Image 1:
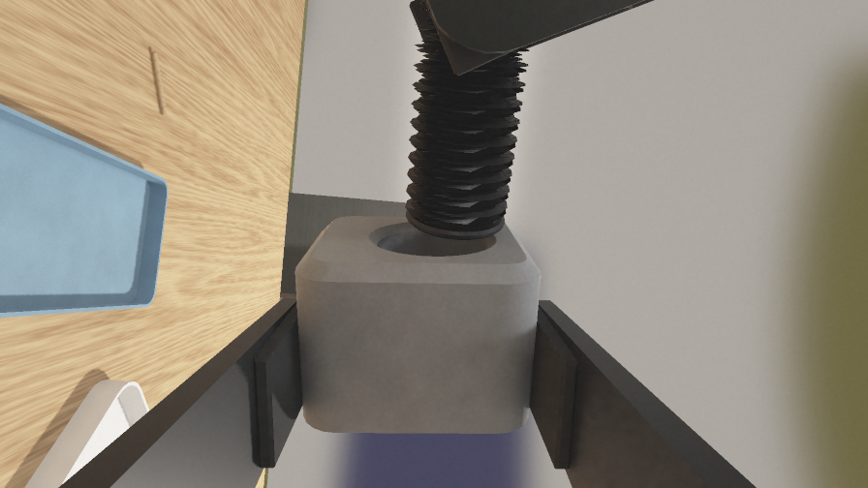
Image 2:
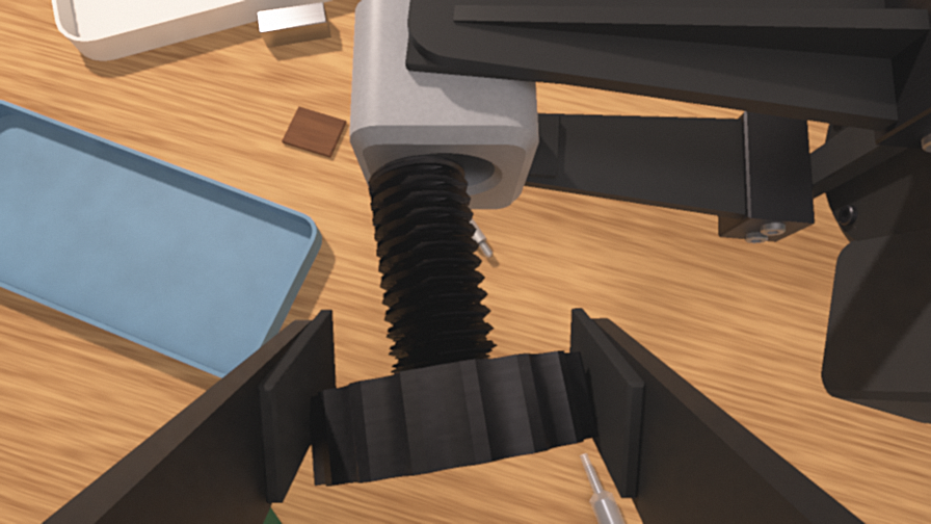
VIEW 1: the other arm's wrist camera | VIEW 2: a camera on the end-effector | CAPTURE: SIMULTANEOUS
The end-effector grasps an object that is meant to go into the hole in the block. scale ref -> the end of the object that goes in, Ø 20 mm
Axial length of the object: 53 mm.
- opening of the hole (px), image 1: (432, 236)
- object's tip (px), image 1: (454, 220)
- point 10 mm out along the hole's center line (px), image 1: (433, 183)
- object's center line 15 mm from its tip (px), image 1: (462, 145)
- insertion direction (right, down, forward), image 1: [-0.02, 0.96, 0.28]
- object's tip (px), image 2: (416, 177)
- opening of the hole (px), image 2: (445, 177)
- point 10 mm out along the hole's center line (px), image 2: (445, 223)
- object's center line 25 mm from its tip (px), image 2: (435, 298)
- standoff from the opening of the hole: 1.8 mm
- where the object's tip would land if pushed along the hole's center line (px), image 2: (416, 168)
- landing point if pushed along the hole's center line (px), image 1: (454, 229)
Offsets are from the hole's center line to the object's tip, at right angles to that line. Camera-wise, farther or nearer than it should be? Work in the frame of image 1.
Farther
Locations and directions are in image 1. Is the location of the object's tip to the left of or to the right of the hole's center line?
right
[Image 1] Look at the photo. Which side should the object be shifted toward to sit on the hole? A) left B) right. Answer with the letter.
A
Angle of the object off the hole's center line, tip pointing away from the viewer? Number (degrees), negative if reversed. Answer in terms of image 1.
9
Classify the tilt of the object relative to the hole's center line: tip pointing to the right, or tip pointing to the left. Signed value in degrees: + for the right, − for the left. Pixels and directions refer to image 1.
-3
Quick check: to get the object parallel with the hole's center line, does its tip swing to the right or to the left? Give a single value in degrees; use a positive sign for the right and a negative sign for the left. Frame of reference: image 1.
3
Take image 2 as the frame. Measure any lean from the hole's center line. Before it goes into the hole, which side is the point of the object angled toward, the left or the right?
It's angled toward the left.
